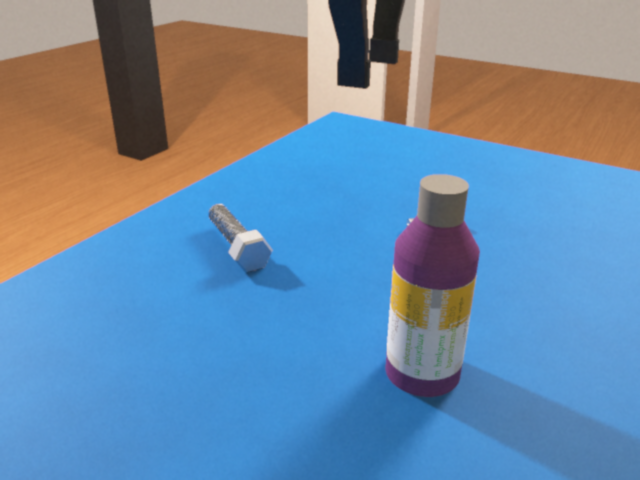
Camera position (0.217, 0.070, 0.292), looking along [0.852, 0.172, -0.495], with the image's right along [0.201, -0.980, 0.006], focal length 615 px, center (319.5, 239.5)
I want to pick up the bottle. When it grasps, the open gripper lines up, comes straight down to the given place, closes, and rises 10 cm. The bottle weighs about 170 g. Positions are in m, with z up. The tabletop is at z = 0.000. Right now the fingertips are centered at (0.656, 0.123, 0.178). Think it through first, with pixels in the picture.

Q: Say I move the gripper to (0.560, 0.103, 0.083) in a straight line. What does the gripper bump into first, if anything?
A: Path of the gripper's tip: (369, 73) to (374, 257)
Height above the table: 0.178 m to 0.083 m
Nothing is in the way.
Answer: Nothing
